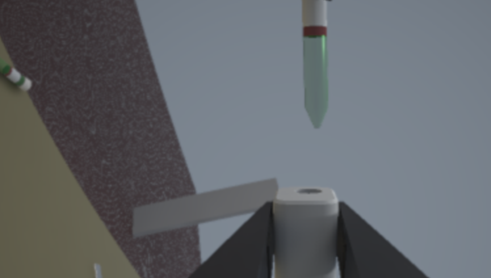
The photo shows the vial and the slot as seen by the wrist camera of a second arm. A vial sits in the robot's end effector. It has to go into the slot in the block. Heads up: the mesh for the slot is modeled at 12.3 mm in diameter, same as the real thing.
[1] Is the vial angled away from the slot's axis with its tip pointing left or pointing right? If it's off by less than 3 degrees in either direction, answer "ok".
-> ok
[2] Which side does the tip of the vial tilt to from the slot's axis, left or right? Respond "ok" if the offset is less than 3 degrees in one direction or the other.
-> ok
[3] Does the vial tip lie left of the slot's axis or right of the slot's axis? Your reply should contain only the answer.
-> Right
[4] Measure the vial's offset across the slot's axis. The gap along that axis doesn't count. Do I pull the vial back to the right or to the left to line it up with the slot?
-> left
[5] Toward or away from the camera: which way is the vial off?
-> Away from the camera
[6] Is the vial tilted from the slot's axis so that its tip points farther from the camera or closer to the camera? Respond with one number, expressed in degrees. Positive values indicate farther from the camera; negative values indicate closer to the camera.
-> 5
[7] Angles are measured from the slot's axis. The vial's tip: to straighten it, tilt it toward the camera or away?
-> Toward, by 5°.
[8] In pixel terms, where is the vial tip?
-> [317, 127]
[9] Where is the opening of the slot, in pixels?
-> [308, 191]
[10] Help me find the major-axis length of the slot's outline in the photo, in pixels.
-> 28
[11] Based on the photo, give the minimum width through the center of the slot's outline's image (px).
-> 5
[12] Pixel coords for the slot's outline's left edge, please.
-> [294, 190]
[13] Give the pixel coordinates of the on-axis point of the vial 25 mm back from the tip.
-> [315, 75]
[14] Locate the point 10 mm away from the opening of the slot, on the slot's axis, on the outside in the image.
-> [308, 168]
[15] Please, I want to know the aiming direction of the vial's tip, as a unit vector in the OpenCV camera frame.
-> [0.03, 0.94, 0.34]
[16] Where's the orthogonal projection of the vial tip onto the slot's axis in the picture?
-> [308, 129]
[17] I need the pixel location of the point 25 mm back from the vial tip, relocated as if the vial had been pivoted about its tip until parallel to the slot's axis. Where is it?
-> [317, 75]
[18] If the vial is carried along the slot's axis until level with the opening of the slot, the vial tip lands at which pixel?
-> [316, 183]
